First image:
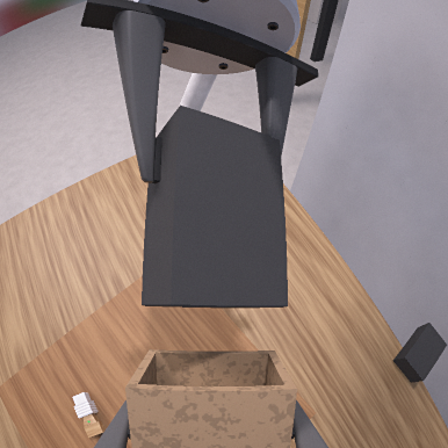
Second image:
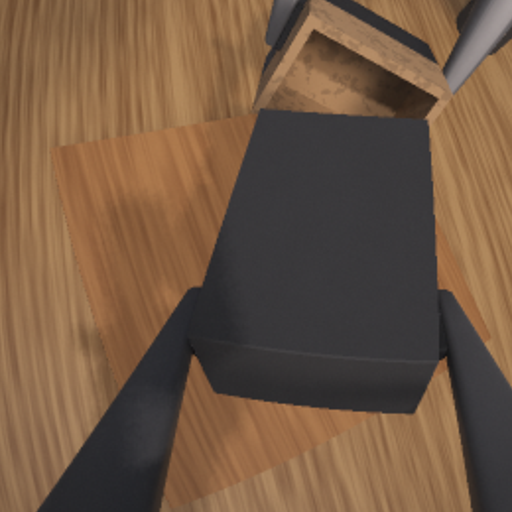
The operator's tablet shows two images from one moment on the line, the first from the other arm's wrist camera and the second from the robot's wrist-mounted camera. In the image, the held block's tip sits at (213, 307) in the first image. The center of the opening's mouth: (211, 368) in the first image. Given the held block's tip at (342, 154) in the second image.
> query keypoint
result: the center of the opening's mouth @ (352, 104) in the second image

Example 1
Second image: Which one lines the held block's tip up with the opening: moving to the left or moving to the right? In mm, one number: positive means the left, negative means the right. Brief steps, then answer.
Tip at (342, 154), opening at (352, 104)
Gap along the axis ≈ 20.7 mm
Pushed straight in, it lands at (340, 118)
Its miss has a component of 13.0 px to the left
Scale that way ≈ 3.22 px/mm
Offset = 13.0 / 3.22 = 4.0 mm
Answer: -4.0

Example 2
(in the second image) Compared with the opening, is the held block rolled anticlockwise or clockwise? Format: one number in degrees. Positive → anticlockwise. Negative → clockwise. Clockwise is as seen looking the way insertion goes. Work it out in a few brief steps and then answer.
Across its tip, its midline runs from (264, 148) to (421, 159)
Matched to the opening, that would run from (272, 119) to (407, 186)
So it's rolled about 30° anticlockwise
Answer: 30

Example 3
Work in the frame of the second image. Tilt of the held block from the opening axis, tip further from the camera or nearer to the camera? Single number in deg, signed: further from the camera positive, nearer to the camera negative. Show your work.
Tip at (342, 154)
50 mm back along its center line: (321, 311)
If it were straight, that would be at (348, 289)
The difference has a component of 25.0 px further from the camera
At about 3.07 px/mm, that's 25.0 / 3.07 = 8.1 mm
Its rear end leans asin(8.1 / 50) = 9° that way, so its tip points nearer to the camera
Answer: -9

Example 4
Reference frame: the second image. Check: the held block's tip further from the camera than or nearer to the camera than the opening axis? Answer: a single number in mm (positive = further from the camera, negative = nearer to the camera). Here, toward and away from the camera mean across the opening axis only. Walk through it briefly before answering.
The second image: tip at (342, 154), opening at (352, 104)
The first image: tip at (213, 307), opening at (211, 368)
Let g be the gap along the axis, d the offset away from the second image's camera, and s the offset to the right in the second image
s ≈ -4.0 mm
In the second image it looks 13.8 mm out along the axis: 0.47 g + 0.88 d + 0.02 s = 13.8
In the first image it looks 21.5 mm out along the axis: 0.92 g + 0.31 d - 0.22 s = 21.5
Solving: g = 20.9 mm, d = 4.6 mm
Answer: 4.6
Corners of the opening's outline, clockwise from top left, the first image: (155, 352), (268, 353), (284, 384), (137, 383)
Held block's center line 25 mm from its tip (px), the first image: (214, 238)
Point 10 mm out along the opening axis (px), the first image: (211, 341)
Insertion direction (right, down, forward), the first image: [0.00, 1.00, 0.04]
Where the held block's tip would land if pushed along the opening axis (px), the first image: (213, 361)

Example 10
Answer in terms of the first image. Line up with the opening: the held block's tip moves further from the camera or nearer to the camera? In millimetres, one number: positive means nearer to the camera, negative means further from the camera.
6.2

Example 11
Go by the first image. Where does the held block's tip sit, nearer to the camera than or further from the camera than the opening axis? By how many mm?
6.2 mm further

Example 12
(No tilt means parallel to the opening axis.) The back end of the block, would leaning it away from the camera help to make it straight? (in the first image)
No

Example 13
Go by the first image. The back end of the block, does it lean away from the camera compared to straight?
Yes
